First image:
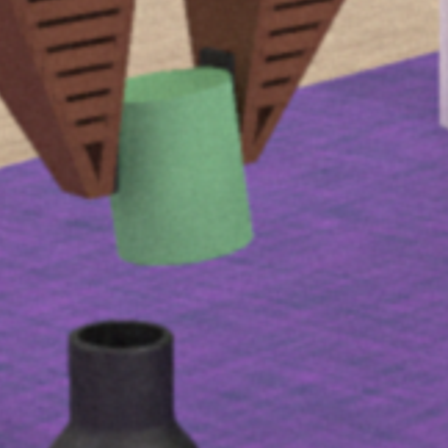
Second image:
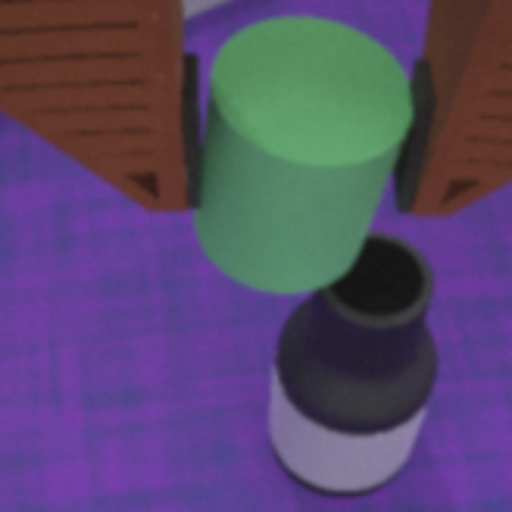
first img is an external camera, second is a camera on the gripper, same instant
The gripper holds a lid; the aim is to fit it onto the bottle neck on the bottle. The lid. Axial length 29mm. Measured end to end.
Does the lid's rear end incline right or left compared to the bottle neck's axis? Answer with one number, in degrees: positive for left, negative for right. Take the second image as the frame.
-6
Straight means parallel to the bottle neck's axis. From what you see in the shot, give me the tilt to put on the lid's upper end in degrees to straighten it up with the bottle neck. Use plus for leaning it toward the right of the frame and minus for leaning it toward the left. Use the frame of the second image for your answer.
-6°
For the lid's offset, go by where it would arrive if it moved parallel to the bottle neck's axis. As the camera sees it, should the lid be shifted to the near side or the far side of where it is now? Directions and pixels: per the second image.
the far side
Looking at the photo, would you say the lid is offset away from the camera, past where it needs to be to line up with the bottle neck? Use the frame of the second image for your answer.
No
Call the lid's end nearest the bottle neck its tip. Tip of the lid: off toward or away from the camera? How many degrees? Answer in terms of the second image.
Away, 4°
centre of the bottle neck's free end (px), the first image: x=120, y=334
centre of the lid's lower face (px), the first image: x=185, y=245
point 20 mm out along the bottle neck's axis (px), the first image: x=117, y=224
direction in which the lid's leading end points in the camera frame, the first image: [0.17, 0.96, 0.24]
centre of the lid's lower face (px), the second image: x=278, y=222
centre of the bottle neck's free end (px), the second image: x=375, y=275
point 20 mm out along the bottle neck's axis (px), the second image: x=393, y=192
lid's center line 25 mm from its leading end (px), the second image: x=307, y=110
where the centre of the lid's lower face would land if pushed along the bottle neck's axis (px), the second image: x=275, y=275
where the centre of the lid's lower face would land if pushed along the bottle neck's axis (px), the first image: x=186, y=316
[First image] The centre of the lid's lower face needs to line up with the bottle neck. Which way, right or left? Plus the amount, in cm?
left, 1.17 cm
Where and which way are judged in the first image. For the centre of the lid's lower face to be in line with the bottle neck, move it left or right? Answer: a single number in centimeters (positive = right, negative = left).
-1.17
